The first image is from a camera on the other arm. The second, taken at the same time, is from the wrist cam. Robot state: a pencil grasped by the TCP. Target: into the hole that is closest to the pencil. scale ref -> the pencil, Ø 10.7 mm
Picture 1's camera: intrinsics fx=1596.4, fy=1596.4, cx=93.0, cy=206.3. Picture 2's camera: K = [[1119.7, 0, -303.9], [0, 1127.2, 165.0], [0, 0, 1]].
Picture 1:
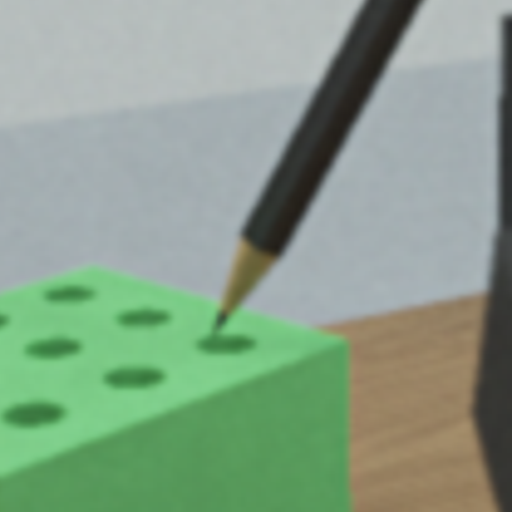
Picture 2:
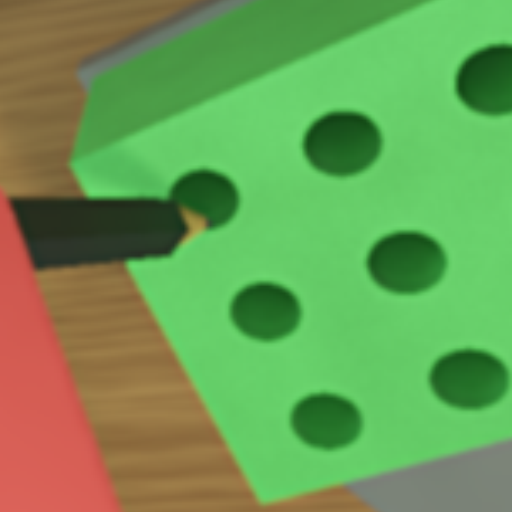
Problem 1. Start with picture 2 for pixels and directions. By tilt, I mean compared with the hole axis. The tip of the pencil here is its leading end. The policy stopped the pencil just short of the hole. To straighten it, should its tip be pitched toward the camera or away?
Its tip should be pitched toward the camera.

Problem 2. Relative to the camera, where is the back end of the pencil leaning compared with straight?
Toward the camera

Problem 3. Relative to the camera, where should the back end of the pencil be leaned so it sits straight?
Away from the camera

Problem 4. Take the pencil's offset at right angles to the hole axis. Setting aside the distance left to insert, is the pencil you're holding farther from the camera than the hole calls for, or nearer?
Farther

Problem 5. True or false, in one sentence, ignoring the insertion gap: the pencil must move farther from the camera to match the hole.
False, it must not move farther from the camera.

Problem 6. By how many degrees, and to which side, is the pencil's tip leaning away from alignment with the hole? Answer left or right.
21 degrees, right

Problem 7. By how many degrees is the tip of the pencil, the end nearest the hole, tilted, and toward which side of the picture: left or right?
21° to the right

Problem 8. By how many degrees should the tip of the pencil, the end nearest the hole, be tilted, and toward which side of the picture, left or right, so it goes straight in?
21° to the left
